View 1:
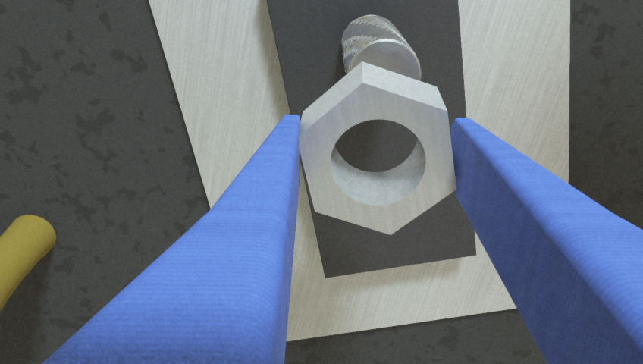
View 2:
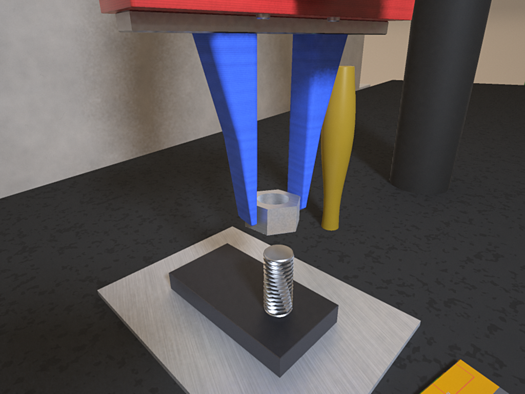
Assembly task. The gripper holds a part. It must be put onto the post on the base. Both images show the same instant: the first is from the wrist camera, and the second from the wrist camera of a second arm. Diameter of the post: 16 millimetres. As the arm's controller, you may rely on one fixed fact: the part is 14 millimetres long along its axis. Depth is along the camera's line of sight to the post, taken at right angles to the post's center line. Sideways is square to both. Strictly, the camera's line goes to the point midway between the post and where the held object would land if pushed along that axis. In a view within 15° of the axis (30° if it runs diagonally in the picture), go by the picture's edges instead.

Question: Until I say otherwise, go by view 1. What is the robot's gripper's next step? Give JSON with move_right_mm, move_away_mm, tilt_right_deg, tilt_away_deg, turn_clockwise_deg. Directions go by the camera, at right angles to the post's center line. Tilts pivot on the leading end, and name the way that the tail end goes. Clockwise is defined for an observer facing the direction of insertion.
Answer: {"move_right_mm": 5.5, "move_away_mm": -7.0, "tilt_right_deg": 4, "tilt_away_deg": -1, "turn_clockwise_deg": 0}
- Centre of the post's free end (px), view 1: x=384, y=76
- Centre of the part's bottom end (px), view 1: x=375, y=134
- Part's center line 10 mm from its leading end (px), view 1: x=377, y=155
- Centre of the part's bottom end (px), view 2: x=272, y=223
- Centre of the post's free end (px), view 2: x=278, y=252
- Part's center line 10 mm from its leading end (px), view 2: x=273, y=205
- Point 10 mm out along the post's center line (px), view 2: x=278, y=235
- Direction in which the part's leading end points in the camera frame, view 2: [-0.01, 0.94, 0.34]
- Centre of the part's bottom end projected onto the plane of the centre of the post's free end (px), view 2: x=272, y=243
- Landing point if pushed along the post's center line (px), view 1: x=370, y=115
